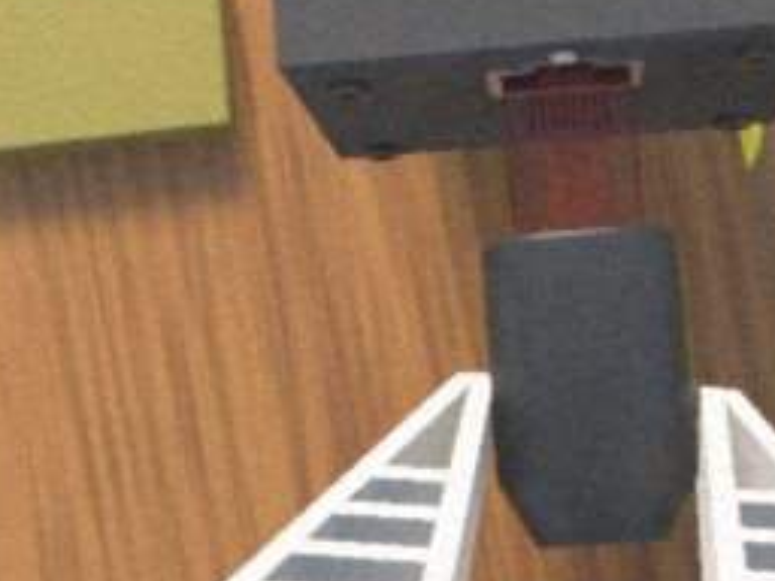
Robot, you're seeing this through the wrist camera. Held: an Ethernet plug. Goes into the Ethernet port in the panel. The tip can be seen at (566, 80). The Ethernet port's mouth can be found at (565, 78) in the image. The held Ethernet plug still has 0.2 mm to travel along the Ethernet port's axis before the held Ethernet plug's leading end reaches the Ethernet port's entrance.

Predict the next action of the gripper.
It's lined up and straight, so slide it straight in.
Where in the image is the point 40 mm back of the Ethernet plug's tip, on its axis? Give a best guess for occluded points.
(602, 514)
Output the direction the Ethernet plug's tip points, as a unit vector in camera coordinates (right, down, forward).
[-0.07, -0.99, 0.15]
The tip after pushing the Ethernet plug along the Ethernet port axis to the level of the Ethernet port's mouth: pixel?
(566, 78)
